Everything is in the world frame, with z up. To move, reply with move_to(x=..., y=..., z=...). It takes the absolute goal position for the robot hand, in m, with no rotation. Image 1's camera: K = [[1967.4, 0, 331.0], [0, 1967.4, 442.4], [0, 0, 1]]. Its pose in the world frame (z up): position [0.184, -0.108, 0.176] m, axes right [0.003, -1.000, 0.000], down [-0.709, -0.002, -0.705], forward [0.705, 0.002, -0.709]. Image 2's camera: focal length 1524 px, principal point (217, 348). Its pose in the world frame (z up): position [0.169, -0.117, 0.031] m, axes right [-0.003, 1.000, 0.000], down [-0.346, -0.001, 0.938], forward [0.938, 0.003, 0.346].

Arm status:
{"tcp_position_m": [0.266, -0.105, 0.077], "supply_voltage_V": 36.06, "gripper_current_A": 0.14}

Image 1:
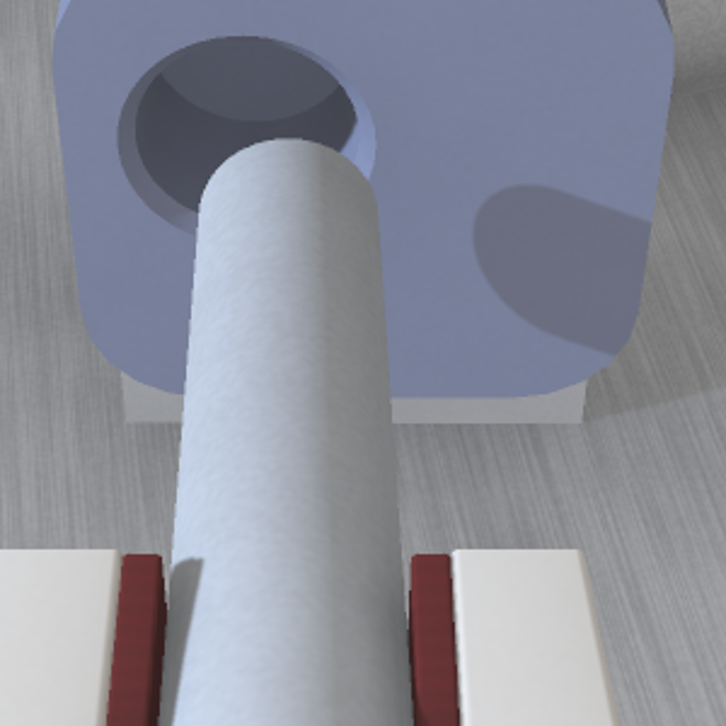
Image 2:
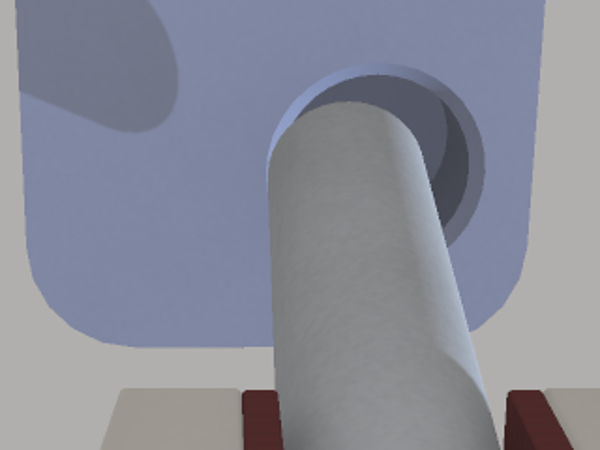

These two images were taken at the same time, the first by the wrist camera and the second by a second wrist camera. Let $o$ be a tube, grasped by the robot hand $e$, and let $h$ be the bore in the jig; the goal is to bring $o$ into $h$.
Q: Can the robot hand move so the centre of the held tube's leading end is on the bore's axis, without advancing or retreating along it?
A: move_to(x=0.266, y=-0.101, z=0.079)
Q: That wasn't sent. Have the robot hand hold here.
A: move_to(x=0.266, y=-0.105, z=0.077)
